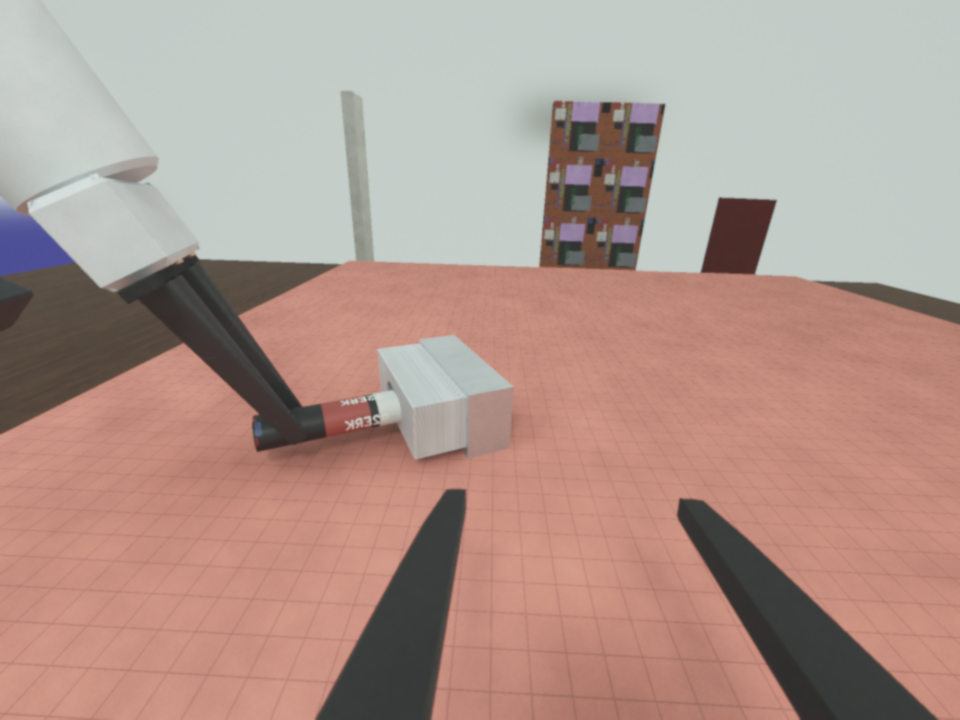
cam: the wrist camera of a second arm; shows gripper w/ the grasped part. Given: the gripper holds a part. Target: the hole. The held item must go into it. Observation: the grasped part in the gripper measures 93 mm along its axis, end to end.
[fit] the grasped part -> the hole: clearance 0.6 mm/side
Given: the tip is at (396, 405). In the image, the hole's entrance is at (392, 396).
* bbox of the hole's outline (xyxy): [387, 381, 396, 412]
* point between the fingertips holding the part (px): (300, 427)
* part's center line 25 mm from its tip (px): (361, 412)
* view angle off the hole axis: 80°
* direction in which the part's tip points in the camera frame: [0.90, -0.15, 0.41]
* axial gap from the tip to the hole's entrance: 0.4 mm
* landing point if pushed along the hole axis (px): (396, 405)
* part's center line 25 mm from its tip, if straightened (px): (361, 412)
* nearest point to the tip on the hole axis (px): (391, 396)
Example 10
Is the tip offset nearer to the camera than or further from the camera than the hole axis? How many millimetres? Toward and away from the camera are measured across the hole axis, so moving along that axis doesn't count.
Can't tell exactly from this view: probably between 24.0 mm nearer and 7.0 mm nearer. A closer look or another angle would help.
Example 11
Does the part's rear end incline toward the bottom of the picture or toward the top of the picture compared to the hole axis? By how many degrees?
0°
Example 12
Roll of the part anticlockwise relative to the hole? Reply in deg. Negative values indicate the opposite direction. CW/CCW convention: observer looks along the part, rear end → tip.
+3
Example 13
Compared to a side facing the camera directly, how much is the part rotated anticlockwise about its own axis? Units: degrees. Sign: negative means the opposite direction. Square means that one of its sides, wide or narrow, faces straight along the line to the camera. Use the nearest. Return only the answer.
-28
